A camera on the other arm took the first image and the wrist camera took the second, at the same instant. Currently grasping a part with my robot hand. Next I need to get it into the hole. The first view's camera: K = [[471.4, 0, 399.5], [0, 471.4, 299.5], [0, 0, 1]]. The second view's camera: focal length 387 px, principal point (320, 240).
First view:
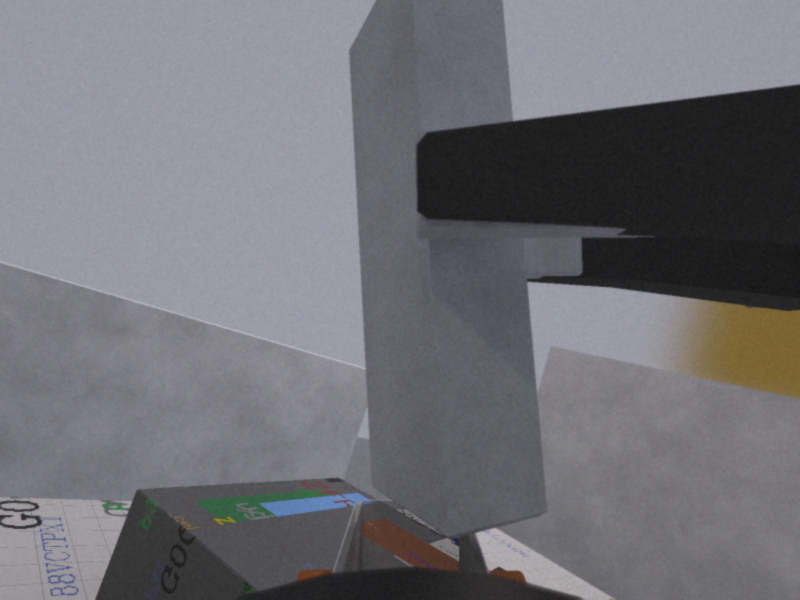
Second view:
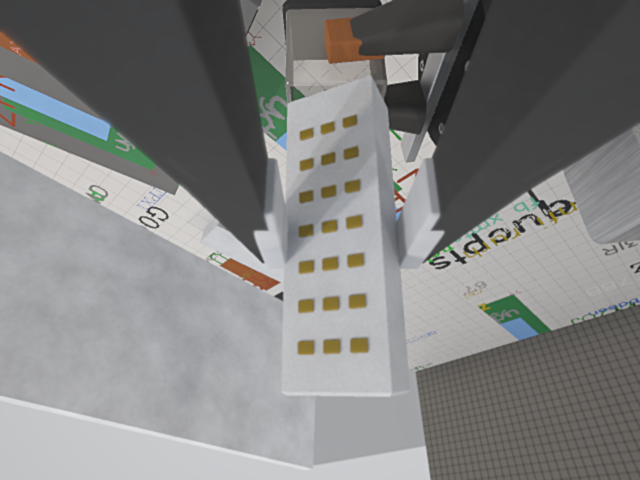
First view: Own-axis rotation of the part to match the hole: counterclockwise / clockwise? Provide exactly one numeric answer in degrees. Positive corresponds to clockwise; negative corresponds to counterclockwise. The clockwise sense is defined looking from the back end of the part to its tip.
26
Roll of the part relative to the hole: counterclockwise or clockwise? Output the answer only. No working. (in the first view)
counterclockwise
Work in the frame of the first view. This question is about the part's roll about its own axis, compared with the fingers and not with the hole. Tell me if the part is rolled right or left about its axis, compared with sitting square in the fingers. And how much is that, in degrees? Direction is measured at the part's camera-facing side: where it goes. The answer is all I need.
right, 26°
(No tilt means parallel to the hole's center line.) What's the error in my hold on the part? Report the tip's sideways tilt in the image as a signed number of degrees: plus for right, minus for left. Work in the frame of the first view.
3°
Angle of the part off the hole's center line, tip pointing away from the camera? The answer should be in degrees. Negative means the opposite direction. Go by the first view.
-1
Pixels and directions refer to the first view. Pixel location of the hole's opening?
(410, 532)
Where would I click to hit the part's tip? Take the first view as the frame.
(449, 502)
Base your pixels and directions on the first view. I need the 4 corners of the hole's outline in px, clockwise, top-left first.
(362, 501), (458, 501), (481, 578), (340, 577)
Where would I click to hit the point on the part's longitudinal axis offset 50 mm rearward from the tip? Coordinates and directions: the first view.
(432, 248)
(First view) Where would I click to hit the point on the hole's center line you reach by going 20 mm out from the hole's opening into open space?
(409, 427)
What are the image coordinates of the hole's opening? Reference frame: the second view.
(335, 105)
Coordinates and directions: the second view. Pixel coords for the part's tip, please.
(338, 104)
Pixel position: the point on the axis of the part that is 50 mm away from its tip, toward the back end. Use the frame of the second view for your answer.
(341, 227)
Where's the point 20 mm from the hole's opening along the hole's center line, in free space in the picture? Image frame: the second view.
(337, 147)
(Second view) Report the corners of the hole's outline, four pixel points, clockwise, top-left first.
(289, 86), (383, 84), (375, 123), (293, 124)
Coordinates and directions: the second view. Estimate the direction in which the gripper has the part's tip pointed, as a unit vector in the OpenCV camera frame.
[-0.01, -0.94, 0.33]
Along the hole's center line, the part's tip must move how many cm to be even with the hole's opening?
0.58 cm
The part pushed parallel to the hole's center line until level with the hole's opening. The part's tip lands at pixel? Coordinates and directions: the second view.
(337, 91)
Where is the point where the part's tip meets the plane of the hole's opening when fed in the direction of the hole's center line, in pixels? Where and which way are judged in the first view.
(450, 533)
